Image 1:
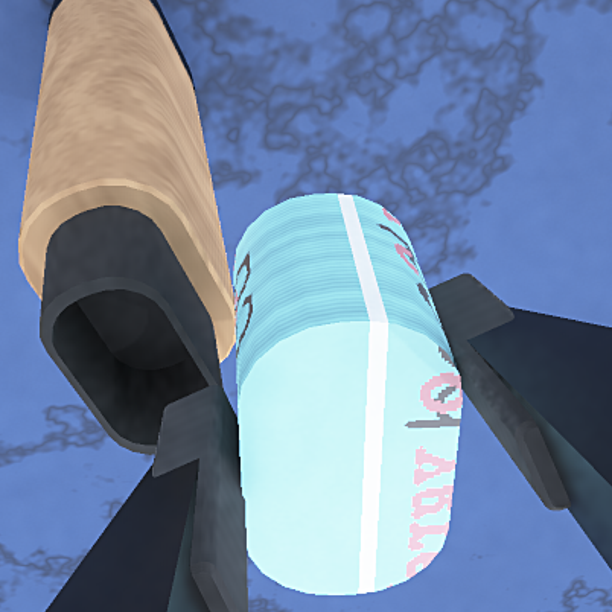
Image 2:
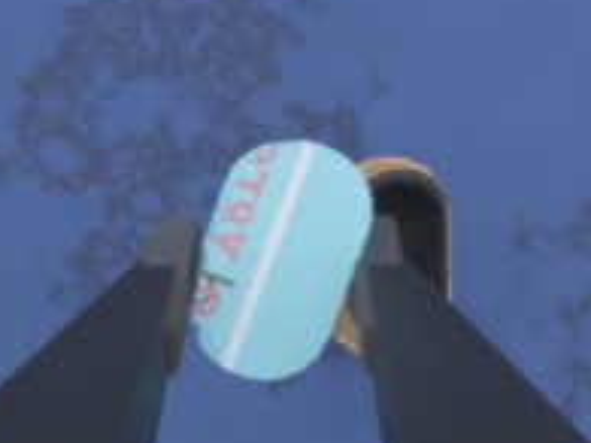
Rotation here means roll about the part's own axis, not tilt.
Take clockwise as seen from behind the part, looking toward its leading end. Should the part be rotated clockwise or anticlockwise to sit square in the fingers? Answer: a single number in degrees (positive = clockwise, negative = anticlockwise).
-21

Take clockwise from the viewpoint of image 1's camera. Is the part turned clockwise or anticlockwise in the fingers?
clockwise

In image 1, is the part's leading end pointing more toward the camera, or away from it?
away

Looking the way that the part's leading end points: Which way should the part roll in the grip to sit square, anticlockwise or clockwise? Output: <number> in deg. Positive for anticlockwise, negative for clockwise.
+21

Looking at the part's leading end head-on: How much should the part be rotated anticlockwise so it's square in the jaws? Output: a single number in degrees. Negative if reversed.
-21
